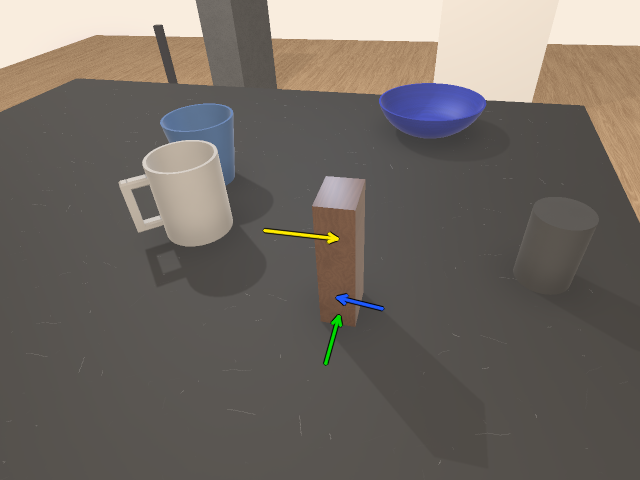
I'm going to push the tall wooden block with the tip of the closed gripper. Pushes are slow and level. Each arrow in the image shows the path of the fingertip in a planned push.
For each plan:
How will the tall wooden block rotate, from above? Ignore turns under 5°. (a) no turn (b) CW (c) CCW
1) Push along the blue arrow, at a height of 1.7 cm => b
